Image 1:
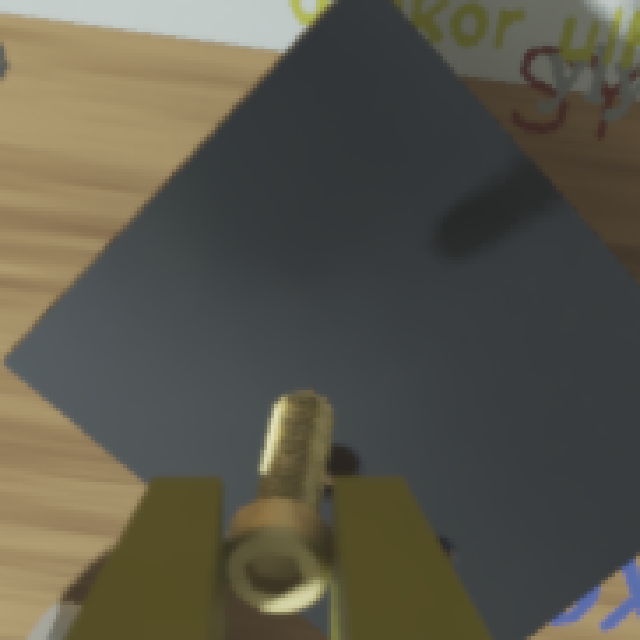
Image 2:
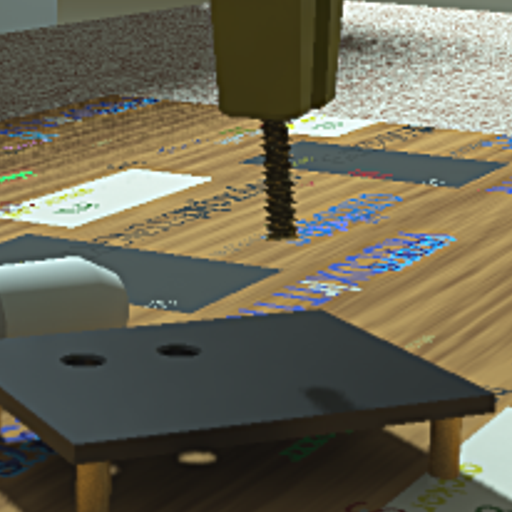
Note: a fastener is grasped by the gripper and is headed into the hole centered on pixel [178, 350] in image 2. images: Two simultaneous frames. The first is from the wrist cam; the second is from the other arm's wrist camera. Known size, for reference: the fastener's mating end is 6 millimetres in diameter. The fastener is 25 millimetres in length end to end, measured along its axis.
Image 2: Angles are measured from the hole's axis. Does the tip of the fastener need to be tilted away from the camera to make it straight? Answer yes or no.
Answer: yes
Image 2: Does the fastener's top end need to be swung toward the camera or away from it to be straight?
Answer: The top end needs to be swung toward the camera.
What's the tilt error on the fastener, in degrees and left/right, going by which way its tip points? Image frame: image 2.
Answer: 5° right
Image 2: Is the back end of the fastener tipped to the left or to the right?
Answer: left
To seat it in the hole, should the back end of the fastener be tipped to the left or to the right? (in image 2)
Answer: right
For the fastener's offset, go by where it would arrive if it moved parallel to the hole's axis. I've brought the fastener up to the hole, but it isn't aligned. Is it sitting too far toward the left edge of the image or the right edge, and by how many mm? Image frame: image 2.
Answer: The right edge, 16.6 mm
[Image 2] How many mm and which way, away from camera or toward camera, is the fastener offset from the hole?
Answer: 1.3 mm toward the camera.
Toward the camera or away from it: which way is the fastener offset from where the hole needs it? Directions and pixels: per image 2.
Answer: Toward
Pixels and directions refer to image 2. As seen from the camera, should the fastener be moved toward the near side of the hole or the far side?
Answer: far
